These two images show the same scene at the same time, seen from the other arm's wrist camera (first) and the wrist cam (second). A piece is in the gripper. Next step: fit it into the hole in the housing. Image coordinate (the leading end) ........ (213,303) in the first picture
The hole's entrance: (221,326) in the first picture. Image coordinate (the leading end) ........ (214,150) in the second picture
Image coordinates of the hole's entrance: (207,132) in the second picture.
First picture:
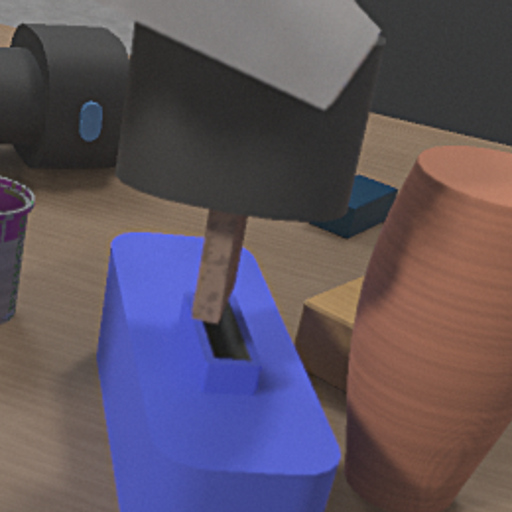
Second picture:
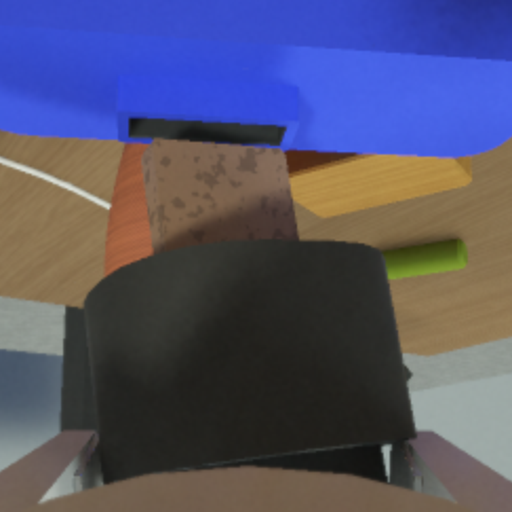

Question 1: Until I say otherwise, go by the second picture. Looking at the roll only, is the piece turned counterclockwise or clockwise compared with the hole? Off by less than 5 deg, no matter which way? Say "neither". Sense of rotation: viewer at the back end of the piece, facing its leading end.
clockwise
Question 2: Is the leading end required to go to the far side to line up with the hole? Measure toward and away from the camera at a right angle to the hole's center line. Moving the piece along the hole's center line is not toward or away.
yes
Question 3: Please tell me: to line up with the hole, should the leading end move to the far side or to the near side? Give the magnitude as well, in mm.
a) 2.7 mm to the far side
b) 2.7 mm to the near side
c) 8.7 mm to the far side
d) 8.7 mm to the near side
a
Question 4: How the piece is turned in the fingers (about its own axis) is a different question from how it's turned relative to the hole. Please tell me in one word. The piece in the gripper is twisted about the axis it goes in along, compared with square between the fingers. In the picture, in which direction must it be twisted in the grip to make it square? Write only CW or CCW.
CCW
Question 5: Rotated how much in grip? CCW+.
-27°
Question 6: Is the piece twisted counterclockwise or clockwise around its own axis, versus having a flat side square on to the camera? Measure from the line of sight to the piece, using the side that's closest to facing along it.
clockwise
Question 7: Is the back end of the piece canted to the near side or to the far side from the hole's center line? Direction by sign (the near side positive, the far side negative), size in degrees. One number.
-1
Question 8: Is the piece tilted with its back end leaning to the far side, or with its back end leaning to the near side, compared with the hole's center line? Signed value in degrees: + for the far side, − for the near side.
1
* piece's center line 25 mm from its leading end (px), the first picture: (231,203)
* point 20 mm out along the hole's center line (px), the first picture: (236,252)
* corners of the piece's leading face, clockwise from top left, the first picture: (210,285), (233,290), (217,323), (191,318)
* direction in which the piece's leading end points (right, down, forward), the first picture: [-0.13, 0.87, 0.47]
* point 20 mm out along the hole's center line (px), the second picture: (206,220)
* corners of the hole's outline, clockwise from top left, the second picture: (130,118), (285,126), (278,144), (130,136)
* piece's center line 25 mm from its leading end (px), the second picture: (230,264)
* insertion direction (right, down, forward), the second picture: [-0.01, -0.98, 0.22]
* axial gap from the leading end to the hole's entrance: 5.5 mm
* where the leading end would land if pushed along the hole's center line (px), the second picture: (214,126)
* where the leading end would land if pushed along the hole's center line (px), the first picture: (209,323)
